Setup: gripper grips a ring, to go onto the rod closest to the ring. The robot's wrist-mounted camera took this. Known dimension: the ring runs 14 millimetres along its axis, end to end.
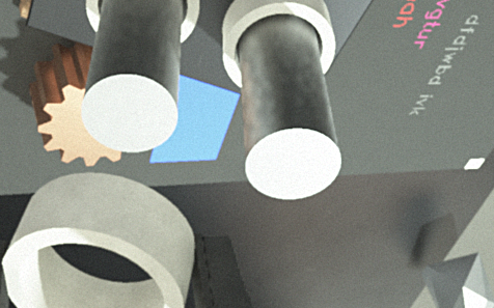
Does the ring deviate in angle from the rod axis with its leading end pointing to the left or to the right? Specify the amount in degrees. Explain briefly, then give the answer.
Leading end at (109,237)
10 mm back along its center line: (96,278)
If it were straight, that would be at (104,279)
The difference has a component of 8.0 px to the left
At about 5.7 px/mm, that's 8.0 / 5.7 = 1.4 mm
Its tail end leans asin(1.4 / 10) = 8° that way, so its leading end points to the right
Answer: right, 8°

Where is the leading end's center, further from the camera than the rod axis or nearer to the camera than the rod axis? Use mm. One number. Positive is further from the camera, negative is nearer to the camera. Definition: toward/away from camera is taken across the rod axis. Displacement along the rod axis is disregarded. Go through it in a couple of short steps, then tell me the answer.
Leading end at (109,237), rod at (129,115)
Gap along the axis ≈ 45.3 mm
Pushed straight on, it lands at (128,92)
Its miss has a component of 22.4 px nearer to the camera
Scale that way ≈ 3.47 px/mm
Offset = 22.4 / 3.47 = 6.5 mm
Answer: -6.5

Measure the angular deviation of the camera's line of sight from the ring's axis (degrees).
49°

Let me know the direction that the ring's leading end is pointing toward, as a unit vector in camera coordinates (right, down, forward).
[0.21, -0.70, 0.69]

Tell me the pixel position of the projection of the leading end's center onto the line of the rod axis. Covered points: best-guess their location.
(111,260)
